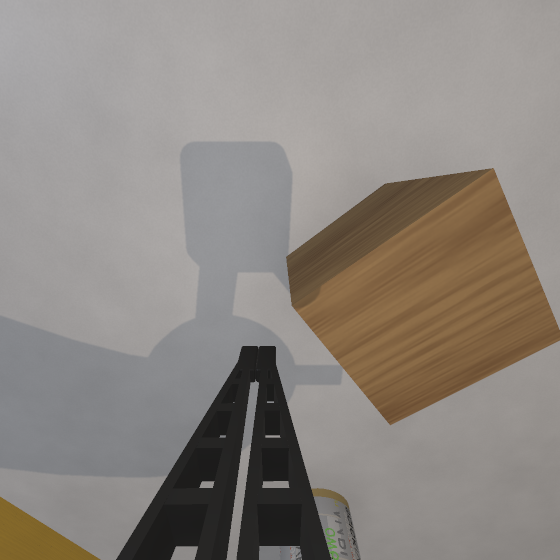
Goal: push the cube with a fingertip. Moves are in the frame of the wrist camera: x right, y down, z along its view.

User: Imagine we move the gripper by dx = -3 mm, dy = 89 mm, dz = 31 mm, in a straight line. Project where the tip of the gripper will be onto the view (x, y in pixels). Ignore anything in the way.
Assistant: (258, 479)

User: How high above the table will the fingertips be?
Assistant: 14 mm

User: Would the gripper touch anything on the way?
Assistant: No.

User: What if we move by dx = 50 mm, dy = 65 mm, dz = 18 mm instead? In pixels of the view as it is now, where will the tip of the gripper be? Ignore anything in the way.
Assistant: (351, 457)

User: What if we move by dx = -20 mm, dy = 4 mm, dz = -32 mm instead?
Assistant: (191, 391)

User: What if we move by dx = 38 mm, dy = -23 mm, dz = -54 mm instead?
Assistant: (391, 325)
